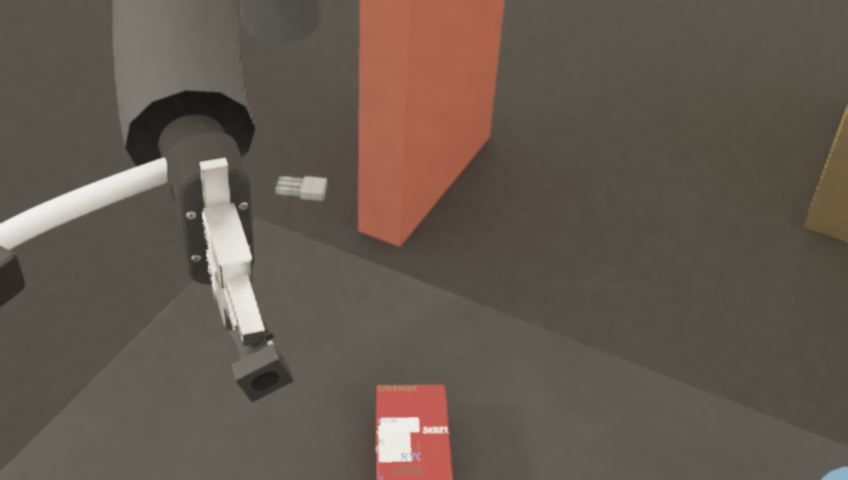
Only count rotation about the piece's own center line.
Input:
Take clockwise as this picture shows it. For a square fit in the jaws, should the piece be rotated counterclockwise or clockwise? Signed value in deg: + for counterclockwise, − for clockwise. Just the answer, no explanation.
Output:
-21

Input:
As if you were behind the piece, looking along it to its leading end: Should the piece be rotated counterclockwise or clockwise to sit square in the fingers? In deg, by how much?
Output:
counterclockwise, 21 degrees

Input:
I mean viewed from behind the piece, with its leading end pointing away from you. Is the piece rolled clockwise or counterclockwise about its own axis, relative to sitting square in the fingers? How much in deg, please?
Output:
clockwise, 21 degrees

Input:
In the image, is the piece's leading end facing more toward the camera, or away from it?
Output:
toward
